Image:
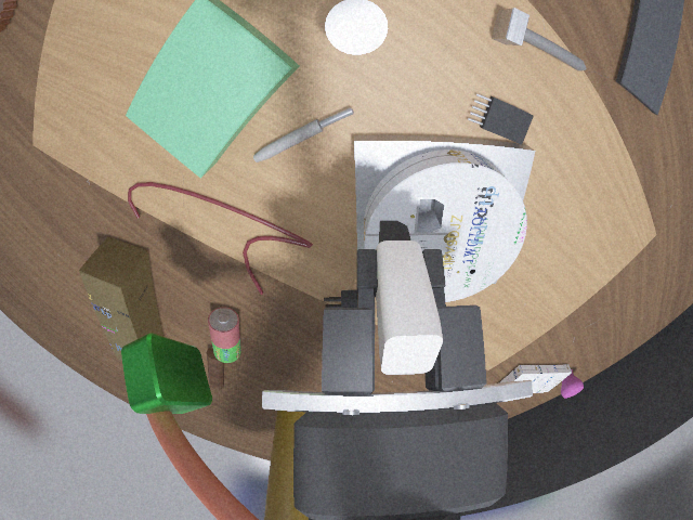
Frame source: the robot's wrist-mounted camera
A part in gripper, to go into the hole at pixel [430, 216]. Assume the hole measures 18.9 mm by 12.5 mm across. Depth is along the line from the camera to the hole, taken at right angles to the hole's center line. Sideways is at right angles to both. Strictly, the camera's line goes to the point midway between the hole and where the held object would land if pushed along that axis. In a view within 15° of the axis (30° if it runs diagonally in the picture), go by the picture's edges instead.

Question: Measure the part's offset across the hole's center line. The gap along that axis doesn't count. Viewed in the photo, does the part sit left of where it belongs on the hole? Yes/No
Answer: Yes
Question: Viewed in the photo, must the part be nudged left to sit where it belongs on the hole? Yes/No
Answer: No
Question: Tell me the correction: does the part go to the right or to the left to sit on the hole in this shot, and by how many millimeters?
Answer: To the right, 20 millimeters
